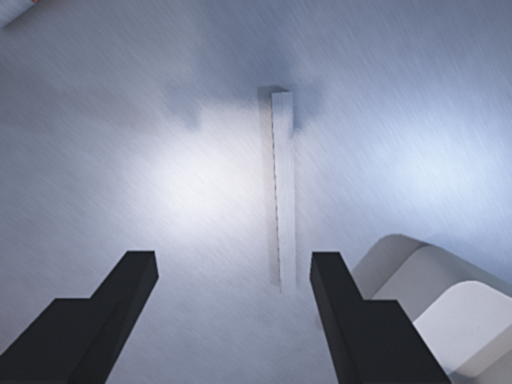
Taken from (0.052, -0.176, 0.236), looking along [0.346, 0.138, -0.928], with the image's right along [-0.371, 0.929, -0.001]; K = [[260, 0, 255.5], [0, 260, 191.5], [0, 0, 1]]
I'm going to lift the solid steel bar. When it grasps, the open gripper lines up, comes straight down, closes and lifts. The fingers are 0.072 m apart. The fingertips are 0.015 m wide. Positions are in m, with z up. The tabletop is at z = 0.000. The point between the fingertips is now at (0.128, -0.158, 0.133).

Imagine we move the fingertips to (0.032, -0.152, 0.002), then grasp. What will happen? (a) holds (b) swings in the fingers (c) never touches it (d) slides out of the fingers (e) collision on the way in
c

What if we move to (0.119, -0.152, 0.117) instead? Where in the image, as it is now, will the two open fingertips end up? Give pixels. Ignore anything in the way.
(182, 232) and (320, 233)

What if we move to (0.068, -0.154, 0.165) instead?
(181, 173) and (434, 174)
